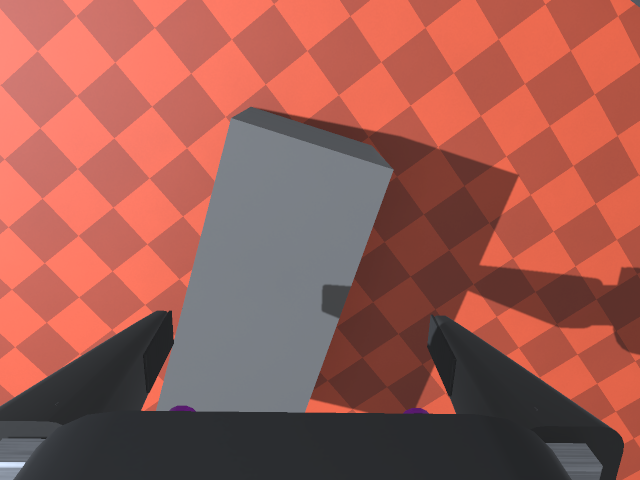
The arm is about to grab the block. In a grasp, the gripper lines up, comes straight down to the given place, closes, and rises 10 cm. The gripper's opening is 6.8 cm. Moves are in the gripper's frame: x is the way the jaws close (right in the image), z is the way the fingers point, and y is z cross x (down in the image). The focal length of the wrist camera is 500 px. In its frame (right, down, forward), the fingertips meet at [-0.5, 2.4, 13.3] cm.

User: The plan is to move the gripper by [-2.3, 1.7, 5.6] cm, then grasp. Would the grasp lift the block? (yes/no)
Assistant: no
